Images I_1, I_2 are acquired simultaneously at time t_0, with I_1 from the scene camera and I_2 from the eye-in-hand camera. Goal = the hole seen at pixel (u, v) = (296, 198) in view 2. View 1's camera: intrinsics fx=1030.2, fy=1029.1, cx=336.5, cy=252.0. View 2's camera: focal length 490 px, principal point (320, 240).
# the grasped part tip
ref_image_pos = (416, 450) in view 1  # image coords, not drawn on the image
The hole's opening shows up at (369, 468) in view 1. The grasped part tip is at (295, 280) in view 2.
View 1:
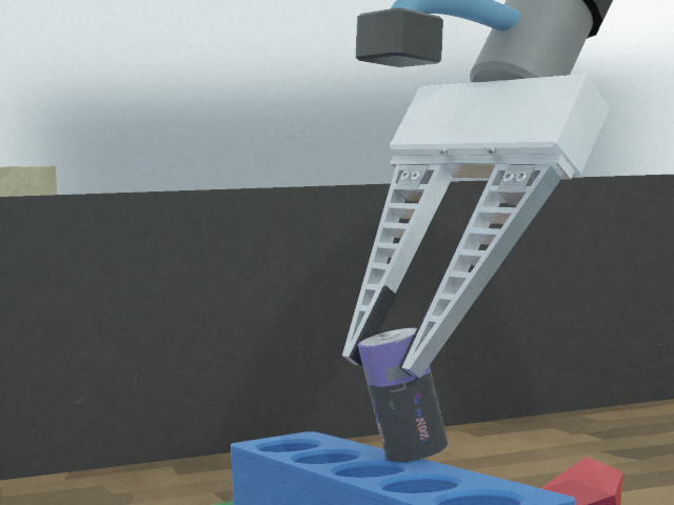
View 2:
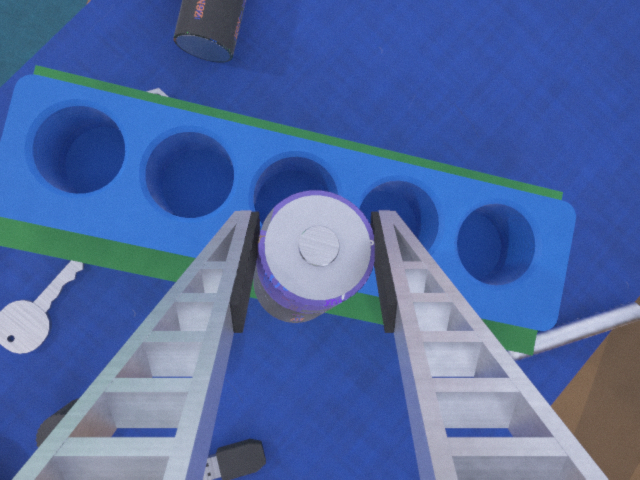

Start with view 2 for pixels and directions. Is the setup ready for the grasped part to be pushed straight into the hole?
No. Tilt the grasped part's top 3.0 degrees left and 11.4 degrees down in the image, pivoting on its lower end. Shift the grasped part 33.3 mm up in the image. Then slide it straight in.
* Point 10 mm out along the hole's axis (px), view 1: (368, 448)
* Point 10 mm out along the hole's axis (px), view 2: (298, 195)
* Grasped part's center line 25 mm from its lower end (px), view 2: (302, 269)
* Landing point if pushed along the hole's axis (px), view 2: (294, 280)
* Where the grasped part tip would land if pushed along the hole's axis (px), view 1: (417, 457)
